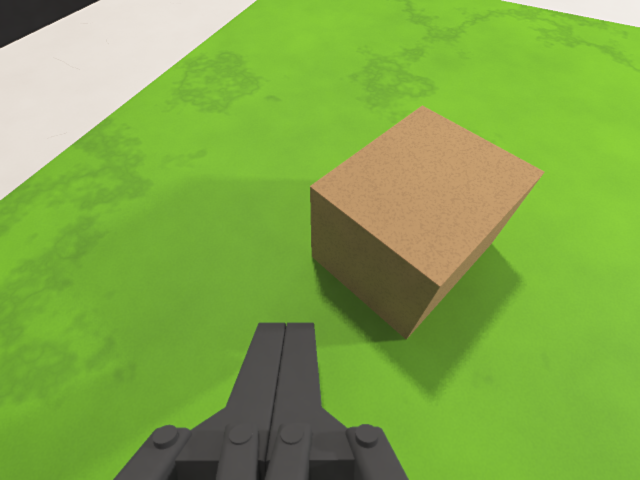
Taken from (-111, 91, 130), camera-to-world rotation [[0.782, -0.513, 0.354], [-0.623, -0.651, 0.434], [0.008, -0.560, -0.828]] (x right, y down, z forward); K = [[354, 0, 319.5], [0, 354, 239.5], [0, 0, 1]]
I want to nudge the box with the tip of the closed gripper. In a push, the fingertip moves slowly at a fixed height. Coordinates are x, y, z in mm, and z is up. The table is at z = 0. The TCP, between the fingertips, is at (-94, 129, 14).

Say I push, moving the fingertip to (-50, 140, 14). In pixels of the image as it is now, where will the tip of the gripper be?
(362, 245)

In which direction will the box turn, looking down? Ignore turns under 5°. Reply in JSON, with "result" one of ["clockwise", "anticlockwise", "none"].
{"result": "clockwise"}

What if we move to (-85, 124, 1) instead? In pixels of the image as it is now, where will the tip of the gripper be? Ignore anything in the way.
(316, 341)

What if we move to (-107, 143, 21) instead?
(225, 319)

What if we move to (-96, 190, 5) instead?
(202, 235)

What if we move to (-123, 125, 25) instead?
(206, 397)
